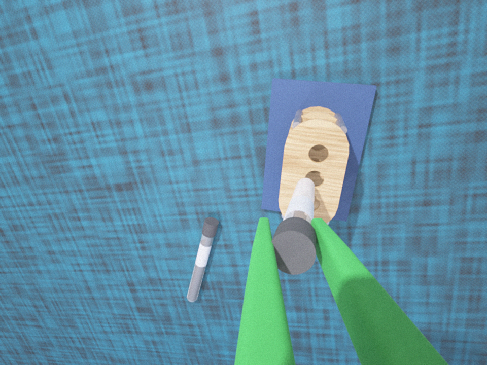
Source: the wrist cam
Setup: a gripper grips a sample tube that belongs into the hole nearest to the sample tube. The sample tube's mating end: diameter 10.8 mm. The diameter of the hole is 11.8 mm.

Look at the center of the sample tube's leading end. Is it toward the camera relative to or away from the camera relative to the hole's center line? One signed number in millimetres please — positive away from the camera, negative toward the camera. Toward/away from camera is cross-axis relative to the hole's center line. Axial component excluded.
+0.9

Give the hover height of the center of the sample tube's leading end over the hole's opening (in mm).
9.2 mm

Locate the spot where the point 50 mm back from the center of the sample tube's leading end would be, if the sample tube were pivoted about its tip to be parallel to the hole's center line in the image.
(302, 231)

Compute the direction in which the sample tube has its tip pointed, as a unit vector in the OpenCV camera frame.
[0.23, -0.17, 0.96]

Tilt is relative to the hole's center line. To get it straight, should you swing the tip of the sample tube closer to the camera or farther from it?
closer

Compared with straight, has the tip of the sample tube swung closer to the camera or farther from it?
farther

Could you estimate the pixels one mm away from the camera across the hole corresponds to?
1.5

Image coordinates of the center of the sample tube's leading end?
(305, 186)

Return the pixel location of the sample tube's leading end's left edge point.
(297, 186)

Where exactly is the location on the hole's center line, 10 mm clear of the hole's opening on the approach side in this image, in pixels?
(314, 185)

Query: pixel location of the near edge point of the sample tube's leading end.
(305, 178)

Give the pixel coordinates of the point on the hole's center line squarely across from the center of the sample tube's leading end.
(314, 185)

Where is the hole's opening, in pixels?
(314, 179)
